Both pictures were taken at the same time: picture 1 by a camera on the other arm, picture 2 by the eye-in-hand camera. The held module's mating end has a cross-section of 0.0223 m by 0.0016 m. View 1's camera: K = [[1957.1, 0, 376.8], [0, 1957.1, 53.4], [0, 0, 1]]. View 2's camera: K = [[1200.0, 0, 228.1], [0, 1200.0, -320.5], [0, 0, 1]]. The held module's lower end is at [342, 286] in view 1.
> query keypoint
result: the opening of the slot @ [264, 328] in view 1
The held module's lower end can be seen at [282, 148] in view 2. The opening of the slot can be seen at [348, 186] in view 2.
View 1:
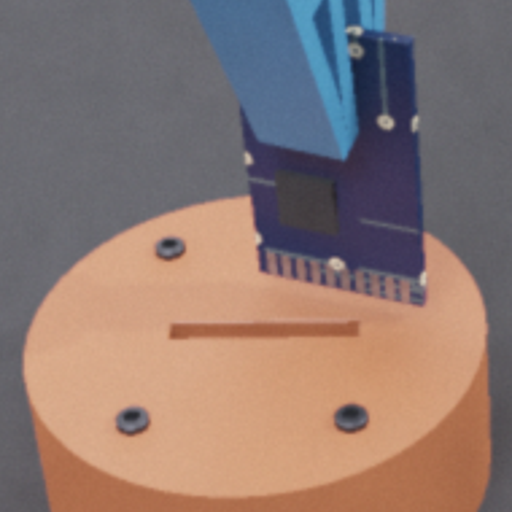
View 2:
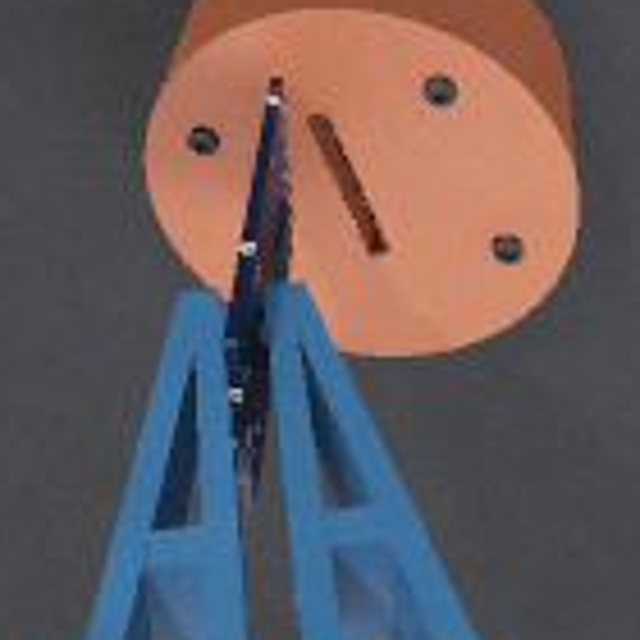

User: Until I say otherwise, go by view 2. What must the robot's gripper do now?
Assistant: Swing the held module's rear end 3° to the left, pivoting on its leading end. Twist it 19° anticlockwise, as seen from its rear end. Shift the held module 9.3 mm to the right and 5.9 mm away from the viewer. Then guide it straight in.
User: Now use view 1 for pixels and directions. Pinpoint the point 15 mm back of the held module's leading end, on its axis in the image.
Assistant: [334, 194]
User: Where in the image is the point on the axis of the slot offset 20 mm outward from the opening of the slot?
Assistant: [250, 199]
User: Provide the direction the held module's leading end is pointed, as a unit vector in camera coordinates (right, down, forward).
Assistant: [0.06, 0.82, 0.57]
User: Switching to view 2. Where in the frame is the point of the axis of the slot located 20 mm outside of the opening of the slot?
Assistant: [330, 311]
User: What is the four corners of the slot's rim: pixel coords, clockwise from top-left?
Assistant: [304, 117], [325, 113], [390, 253], [369, 256]
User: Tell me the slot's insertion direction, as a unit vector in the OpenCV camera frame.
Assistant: [0.20, -0.35, 0.92]
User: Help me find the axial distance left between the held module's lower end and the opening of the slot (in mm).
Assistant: 2.4
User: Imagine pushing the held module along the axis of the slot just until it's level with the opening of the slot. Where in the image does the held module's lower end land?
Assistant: [285, 135]
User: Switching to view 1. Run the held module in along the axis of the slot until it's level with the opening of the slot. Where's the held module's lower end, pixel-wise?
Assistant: [343, 301]
